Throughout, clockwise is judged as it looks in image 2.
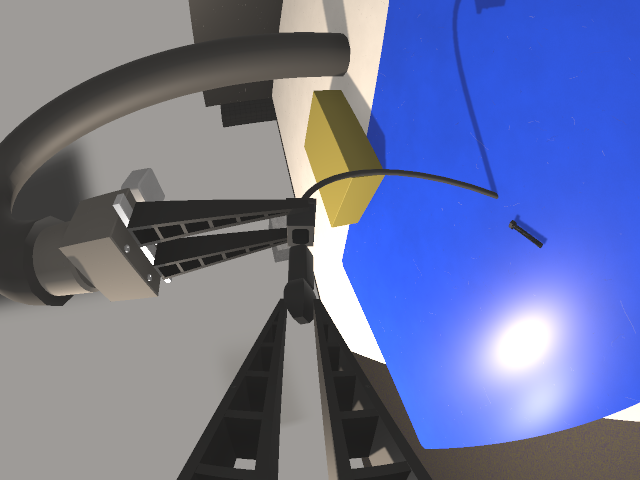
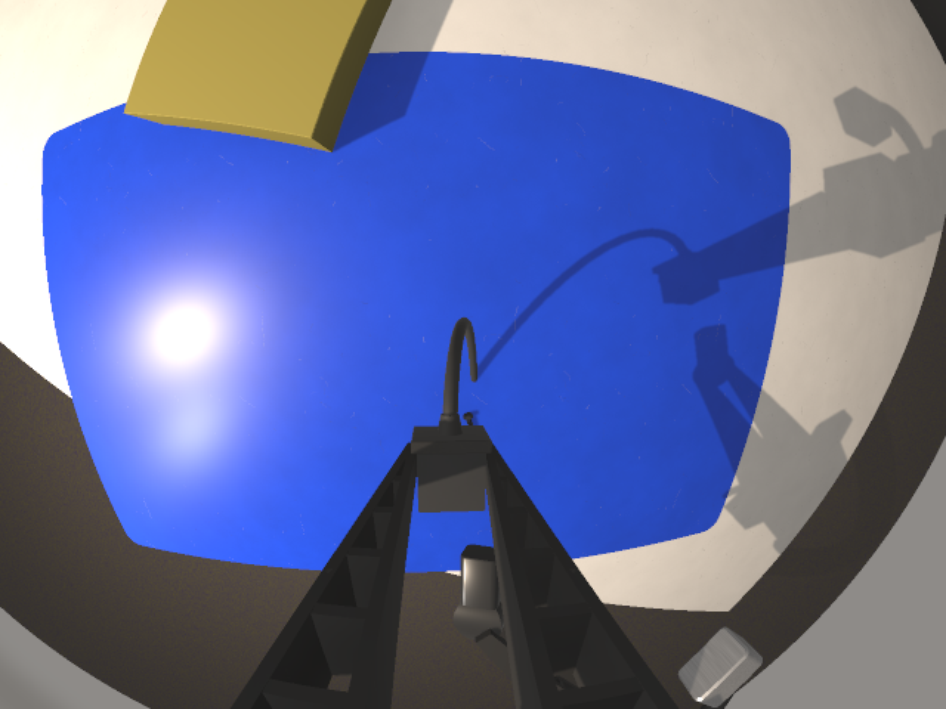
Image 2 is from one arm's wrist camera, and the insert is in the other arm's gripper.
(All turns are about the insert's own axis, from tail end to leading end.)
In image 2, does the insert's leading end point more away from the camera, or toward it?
toward
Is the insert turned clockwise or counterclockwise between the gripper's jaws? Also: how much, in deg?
clockwise, 23°
